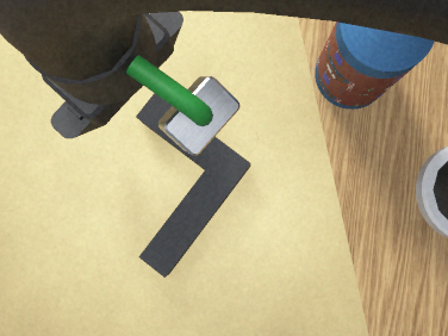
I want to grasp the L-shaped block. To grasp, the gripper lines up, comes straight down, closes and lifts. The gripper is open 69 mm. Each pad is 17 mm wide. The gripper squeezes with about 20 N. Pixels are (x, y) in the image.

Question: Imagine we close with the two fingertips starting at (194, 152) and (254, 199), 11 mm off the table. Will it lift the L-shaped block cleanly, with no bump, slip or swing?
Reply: No
